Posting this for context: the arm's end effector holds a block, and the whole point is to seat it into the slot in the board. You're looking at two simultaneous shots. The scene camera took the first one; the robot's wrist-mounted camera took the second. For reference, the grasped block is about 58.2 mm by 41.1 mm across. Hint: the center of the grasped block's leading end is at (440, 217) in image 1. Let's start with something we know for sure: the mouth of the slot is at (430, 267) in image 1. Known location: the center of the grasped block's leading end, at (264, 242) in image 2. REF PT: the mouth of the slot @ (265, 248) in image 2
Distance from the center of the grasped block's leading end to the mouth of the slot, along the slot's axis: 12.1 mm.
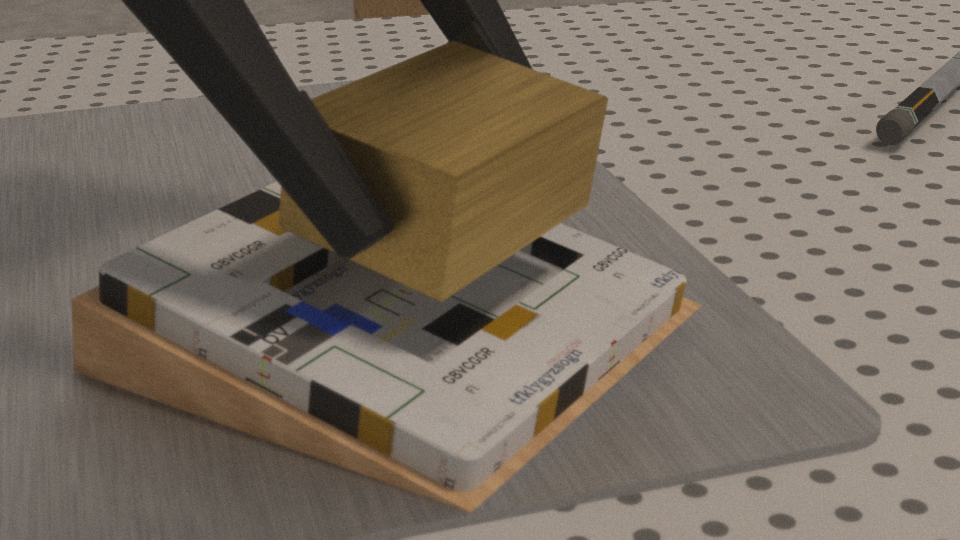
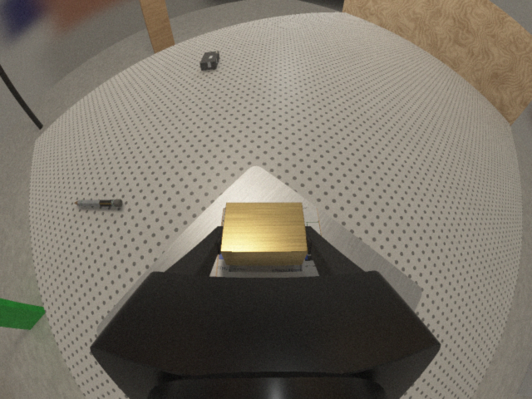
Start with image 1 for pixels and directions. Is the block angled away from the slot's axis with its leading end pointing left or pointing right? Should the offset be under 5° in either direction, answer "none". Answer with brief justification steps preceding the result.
Leading end at (440, 217)
20 mm back along its center line: (450, 133)
If it were straight, that would be at (450, 133)
The difference has a component of 0.3 px right
At about 4.81 px/mm, that's 0.3 / 4.81 = 0.1 mm
Its tail end leans asin(0.1 / 20) = 0° that way
=> none
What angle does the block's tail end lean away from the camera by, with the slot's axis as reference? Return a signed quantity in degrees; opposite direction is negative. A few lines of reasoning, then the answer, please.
If it were straight, the block would be seen about 62° from end-on
It's seen about 62° from end-on
Its tail end leans 62 - 62 = 0°
=> 0
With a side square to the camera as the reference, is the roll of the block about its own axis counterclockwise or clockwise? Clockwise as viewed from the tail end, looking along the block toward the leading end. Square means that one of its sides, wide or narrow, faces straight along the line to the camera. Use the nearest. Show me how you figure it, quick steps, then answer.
Across its leading end, its midline runs from (366, 185) to (517, 251)
Square to the camera, that would run from (347, 205) to (531, 229)
So it's rolled about 31° clockwise
=> Clockwise
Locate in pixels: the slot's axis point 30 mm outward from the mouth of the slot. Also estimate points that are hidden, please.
(446, 143)
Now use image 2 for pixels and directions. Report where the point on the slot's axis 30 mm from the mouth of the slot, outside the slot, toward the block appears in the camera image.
(265, 231)
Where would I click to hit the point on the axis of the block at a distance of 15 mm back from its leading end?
(264, 233)
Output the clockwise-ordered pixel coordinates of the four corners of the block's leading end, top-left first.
(231, 221), (296, 221), (300, 264), (227, 264)
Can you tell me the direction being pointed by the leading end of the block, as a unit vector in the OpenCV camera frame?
[-0.01, 0.61, 0.79]
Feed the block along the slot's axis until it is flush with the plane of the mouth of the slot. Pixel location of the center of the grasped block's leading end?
(264, 248)
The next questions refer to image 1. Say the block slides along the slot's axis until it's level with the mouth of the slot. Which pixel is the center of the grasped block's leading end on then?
(433, 265)
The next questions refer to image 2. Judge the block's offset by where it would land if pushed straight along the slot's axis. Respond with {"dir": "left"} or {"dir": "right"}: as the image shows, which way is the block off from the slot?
{"dir": "left"}
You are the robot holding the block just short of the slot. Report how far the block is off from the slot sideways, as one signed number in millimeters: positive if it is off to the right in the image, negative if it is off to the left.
-1.2 mm
